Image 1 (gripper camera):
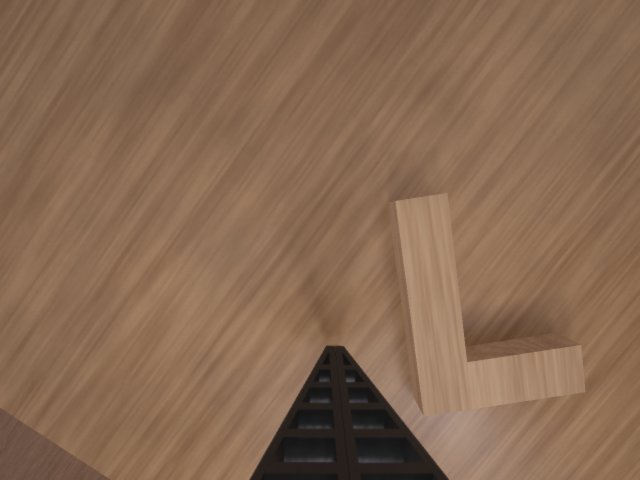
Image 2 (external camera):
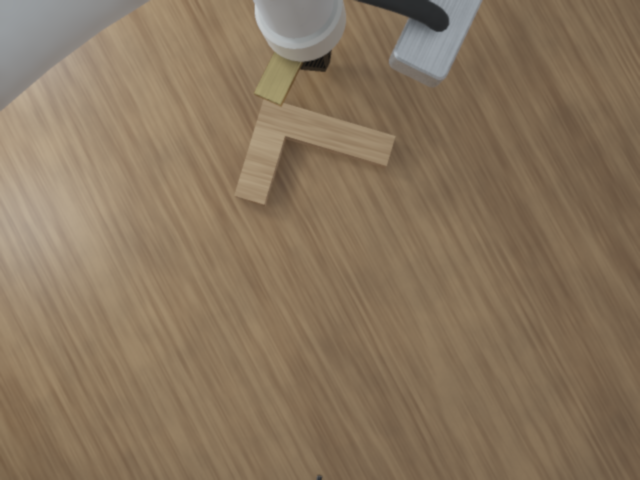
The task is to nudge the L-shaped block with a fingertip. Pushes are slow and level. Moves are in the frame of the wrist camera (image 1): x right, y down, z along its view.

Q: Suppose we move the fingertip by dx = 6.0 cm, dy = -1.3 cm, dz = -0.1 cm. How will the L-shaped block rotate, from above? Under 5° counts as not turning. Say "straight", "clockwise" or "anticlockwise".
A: straight

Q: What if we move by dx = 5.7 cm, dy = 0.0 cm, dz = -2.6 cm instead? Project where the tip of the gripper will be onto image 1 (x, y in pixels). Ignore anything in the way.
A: (459, 379)

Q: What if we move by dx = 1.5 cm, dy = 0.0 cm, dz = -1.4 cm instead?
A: (365, 366)

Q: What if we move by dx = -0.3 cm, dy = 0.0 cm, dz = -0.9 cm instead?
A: (329, 362)
